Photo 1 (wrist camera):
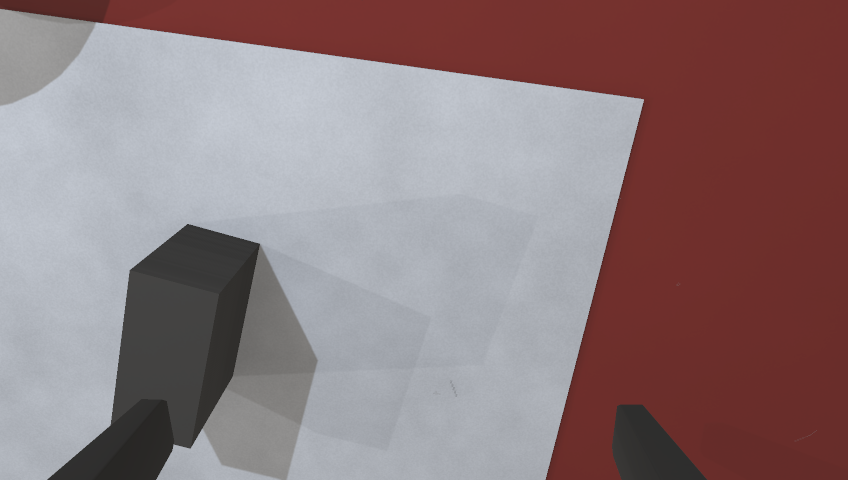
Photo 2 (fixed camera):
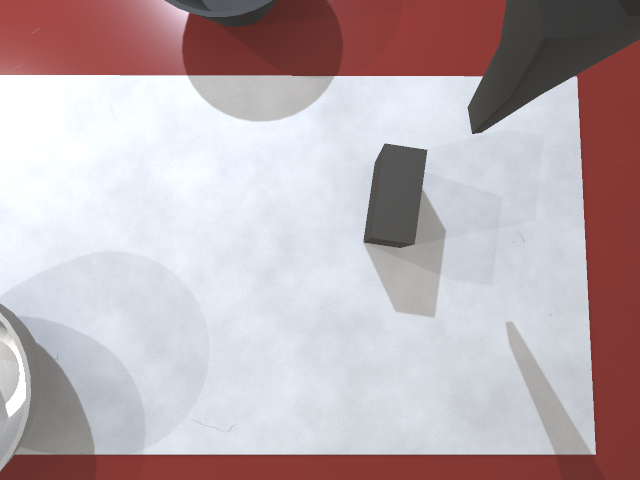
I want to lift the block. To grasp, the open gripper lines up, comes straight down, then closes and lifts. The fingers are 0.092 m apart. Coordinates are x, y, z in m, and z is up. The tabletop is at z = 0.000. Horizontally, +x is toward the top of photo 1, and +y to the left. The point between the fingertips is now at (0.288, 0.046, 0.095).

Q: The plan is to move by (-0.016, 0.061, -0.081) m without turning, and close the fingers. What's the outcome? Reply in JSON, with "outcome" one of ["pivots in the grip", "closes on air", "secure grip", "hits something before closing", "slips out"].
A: {"outcome": "secure grip"}

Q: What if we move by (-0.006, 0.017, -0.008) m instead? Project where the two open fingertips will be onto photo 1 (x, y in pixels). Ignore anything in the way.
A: (115, 420) and (525, 425)

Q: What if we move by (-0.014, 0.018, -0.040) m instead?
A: (174, 372) and (501, 375)
